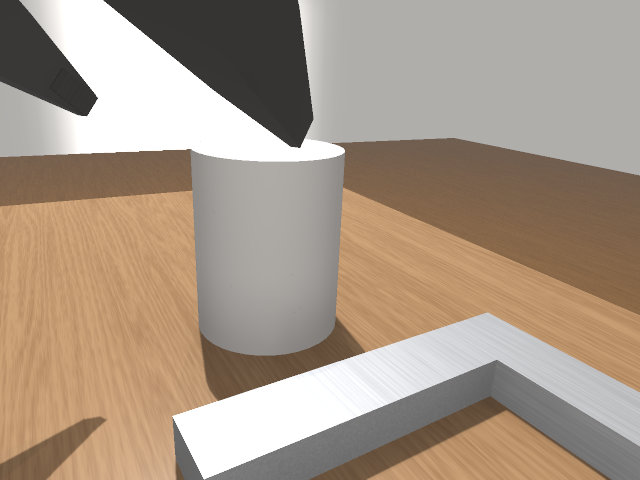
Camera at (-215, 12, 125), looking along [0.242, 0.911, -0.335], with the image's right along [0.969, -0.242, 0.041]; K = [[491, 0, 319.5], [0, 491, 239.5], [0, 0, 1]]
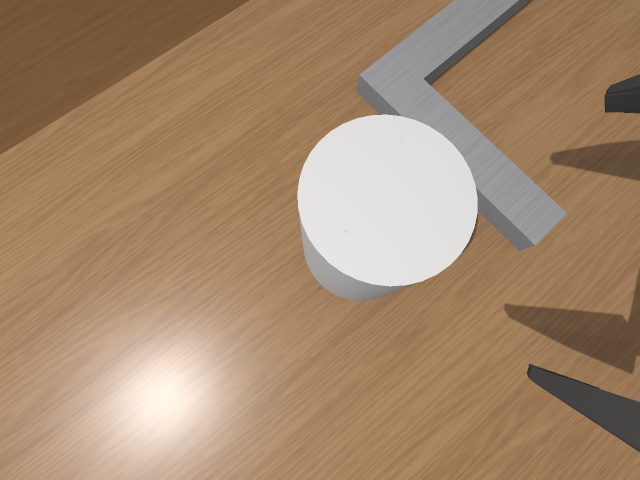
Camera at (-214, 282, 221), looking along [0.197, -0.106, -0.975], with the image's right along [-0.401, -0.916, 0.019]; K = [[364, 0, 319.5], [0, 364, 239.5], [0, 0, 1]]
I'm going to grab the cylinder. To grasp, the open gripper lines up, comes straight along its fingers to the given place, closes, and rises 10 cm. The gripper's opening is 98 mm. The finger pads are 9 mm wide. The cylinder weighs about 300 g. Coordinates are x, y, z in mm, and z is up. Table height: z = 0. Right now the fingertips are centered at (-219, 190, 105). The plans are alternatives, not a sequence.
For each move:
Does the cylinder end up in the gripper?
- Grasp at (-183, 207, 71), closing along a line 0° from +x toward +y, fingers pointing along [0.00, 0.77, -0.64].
No.
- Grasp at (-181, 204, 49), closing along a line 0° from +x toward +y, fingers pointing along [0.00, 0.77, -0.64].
No.
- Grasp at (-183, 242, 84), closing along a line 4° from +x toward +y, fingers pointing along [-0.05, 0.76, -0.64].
Yes.
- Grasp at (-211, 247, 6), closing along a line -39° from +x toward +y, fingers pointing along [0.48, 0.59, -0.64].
No.
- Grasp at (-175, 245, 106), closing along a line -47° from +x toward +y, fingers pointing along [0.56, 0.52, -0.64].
No.
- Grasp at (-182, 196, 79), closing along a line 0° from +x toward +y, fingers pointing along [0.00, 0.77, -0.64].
No.
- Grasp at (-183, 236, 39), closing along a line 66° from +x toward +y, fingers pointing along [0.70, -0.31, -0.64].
Yes.
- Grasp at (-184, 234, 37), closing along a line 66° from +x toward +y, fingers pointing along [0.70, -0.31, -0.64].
Yes.
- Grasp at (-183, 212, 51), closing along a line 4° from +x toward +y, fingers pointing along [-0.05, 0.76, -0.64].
No.
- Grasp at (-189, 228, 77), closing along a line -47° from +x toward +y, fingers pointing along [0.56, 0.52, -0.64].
Yes.
